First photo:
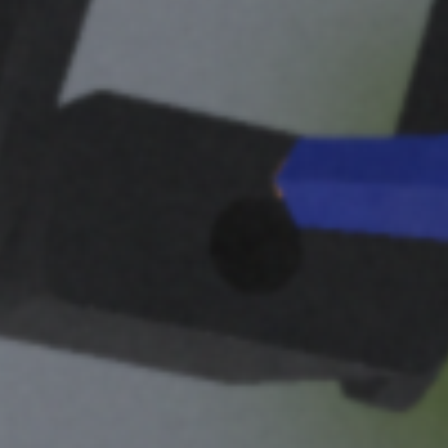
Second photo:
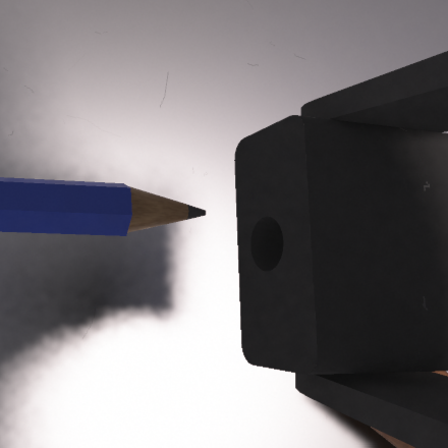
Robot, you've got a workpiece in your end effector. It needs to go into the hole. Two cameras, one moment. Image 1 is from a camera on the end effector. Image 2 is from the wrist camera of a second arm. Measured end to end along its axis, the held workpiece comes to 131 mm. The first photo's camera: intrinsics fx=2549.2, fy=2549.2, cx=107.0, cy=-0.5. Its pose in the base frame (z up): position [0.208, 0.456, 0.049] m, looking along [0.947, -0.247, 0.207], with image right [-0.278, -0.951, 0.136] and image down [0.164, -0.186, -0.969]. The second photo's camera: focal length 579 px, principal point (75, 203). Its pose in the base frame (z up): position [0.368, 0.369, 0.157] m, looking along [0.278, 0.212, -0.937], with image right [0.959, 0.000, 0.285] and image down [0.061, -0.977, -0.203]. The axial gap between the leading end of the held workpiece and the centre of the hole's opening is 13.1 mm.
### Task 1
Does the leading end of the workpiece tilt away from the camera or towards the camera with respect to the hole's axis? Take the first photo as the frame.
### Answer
away
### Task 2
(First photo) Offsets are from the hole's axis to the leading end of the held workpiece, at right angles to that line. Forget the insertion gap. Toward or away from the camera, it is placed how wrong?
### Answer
Too much toward the camera
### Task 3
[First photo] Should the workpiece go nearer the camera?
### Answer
No
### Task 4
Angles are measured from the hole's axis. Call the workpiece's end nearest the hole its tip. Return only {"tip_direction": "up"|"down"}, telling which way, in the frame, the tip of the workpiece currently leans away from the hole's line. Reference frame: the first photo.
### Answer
{"tip_direction": "up"}
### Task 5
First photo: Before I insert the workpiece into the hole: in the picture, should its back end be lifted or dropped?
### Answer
Lifted
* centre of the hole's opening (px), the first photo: (256, 245)
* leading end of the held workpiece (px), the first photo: (274, 179)
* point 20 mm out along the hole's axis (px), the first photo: (337, 228)
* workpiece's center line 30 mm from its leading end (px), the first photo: (403, 185)
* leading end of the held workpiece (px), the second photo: (205, 212)
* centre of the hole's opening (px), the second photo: (266, 243)
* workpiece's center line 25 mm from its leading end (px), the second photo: (39, 205)
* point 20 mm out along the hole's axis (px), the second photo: (152, 238)
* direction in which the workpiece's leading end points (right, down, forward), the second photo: [0.98, 0.04, 0.17]
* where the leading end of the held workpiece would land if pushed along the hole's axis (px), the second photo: (280, 217)
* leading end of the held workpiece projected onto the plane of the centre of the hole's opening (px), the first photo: (224, 193)
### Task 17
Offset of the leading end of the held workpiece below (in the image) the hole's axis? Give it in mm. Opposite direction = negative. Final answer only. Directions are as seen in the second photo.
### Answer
-4.3
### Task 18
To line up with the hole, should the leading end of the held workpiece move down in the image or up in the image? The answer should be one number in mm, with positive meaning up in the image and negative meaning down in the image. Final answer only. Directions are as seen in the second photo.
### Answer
-4.3
